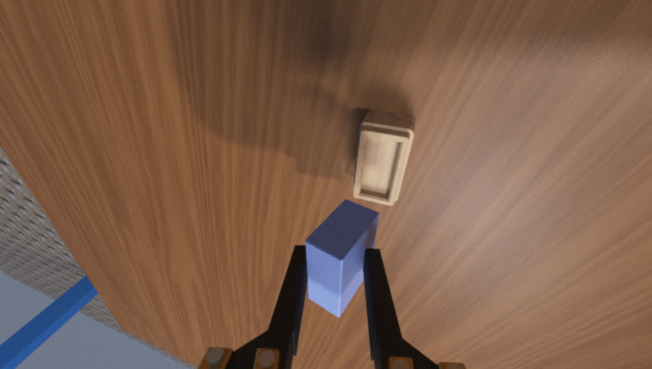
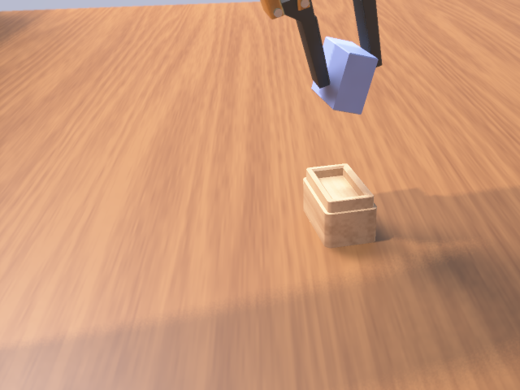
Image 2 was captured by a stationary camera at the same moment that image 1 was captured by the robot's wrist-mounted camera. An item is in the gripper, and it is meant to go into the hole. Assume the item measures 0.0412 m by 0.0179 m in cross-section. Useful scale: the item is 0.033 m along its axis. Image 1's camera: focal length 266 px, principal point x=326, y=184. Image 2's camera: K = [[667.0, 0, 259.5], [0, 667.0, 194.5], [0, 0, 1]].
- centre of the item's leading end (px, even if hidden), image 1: x=359, y=235
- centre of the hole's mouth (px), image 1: x=378, y=170
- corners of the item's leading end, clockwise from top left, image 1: x=347, y=199, x=378, y=212, x=369, y=267, x=343, y=254
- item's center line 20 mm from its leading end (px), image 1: x=338, y=261
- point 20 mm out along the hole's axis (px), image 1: x=372, y=189
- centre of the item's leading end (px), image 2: x=335, y=101
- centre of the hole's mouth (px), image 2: x=338, y=181
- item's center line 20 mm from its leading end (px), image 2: x=344, y=69
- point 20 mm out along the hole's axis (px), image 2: x=339, y=151
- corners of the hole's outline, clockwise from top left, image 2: x=313, y=169, x=343, y=166, x=365, y=194, x=333, y=197
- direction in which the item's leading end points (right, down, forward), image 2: [-0.23, 0.90, 0.38]
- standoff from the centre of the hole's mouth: 47.5 mm
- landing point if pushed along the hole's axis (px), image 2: x=334, y=174
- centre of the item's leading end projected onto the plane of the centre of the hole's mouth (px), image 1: x=375, y=184

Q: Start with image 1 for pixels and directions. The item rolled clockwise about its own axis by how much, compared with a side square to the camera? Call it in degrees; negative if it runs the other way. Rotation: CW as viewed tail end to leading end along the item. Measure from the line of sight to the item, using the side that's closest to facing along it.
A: -22

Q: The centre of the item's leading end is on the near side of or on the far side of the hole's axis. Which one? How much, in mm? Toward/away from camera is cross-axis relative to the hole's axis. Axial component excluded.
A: far side, 10.8 mm

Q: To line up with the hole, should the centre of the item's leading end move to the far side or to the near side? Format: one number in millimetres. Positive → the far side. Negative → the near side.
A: -10.8

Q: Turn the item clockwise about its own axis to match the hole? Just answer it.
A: yes

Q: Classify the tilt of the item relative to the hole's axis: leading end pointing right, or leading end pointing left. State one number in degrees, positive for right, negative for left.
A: 16

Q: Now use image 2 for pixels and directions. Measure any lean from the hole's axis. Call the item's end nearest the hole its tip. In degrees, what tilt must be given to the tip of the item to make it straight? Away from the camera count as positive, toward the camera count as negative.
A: +5°
